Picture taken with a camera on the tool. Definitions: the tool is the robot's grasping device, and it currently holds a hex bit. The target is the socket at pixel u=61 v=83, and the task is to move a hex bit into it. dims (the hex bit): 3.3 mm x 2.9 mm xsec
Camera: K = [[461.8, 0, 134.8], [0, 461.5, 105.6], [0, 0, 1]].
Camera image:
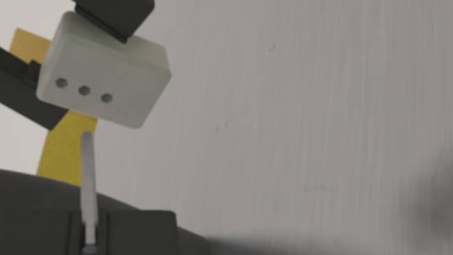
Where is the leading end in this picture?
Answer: (87, 135)

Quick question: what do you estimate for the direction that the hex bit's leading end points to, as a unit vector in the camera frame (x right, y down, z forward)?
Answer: [-0.10, -0.57, 0.82]

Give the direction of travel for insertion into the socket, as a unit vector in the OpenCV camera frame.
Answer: [-0.06, -0.61, 0.79]

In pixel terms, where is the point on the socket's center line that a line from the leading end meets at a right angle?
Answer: (54, 144)

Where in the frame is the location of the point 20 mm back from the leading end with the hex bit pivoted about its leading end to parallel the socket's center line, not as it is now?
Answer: (85, 195)

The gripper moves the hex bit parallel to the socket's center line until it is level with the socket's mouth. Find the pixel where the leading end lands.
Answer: (88, 74)

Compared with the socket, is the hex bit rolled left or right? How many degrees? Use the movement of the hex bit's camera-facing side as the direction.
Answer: 19° left

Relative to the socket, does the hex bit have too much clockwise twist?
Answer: No.

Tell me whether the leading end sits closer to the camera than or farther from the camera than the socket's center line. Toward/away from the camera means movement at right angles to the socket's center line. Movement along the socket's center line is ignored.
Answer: Closer

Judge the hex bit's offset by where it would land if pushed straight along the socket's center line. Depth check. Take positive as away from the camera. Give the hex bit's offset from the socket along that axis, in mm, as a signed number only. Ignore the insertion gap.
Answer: -3.8

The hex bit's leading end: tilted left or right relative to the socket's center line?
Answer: Left

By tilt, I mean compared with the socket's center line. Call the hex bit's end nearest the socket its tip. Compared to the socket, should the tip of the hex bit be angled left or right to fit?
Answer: Right.

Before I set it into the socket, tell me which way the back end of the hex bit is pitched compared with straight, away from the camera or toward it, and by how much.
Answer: Toward the camera by 3°

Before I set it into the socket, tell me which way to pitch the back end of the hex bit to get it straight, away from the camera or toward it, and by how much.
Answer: Away from the camera by 3°
